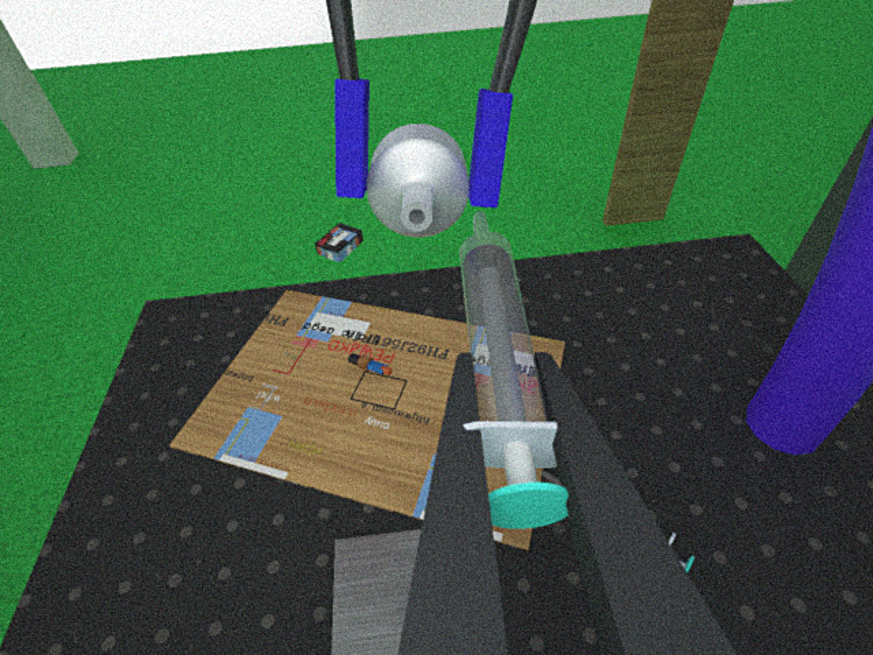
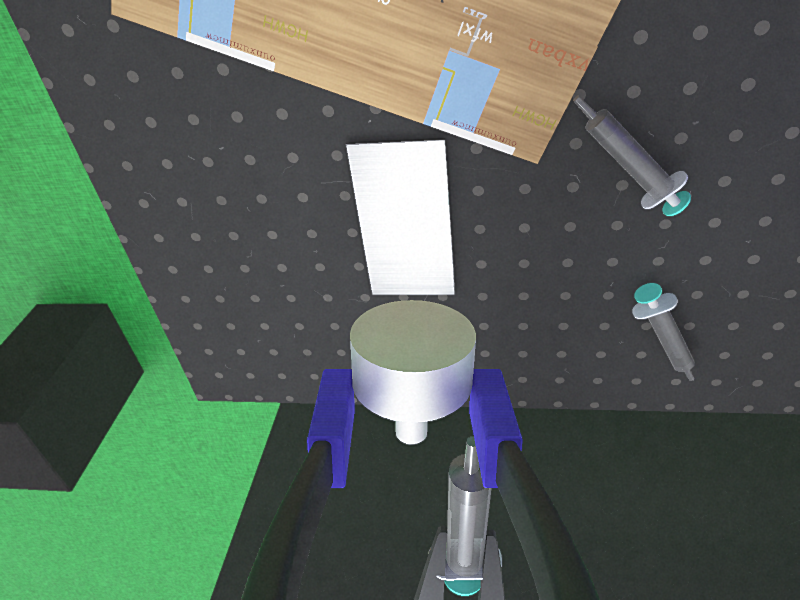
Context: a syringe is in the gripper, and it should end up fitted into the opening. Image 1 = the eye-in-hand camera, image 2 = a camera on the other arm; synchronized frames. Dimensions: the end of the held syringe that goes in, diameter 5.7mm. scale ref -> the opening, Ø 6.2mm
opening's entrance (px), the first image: (416, 216)
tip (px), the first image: (479, 216)
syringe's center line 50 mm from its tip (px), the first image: (495, 314)
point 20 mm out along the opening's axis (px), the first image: (415, 242)
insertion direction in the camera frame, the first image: [-0.01, -0.59, 0.80]
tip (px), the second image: (472, 441)
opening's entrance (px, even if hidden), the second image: (411, 432)
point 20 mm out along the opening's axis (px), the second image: (410, 470)
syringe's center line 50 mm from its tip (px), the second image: (468, 511)
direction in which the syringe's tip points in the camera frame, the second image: [-0.04, -0.75, -0.67]
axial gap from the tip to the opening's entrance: 2 mm
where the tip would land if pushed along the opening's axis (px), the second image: (473, 437)
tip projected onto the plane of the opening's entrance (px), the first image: (478, 214)

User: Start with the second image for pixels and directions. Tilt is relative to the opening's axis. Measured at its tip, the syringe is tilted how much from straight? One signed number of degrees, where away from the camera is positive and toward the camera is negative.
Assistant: -10°

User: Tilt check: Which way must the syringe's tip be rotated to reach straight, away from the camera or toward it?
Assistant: The tip must be rotated 10° away from the camera.

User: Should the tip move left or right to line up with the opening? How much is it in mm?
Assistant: left, 23 mm

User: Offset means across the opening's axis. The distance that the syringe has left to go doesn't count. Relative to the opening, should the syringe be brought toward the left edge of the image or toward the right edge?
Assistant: It should be brought toward the left edge.

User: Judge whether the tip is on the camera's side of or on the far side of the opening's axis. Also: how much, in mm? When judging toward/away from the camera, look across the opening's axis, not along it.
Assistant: camera's side, 1 mm

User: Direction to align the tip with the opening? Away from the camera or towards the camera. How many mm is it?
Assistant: away, 1 mm

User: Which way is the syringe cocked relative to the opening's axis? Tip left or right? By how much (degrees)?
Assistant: left, 1°

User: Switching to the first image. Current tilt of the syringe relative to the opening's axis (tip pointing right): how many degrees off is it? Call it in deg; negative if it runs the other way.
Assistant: -1

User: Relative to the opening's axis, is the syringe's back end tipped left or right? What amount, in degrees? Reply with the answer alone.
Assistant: right, 1°

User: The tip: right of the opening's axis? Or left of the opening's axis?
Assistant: right
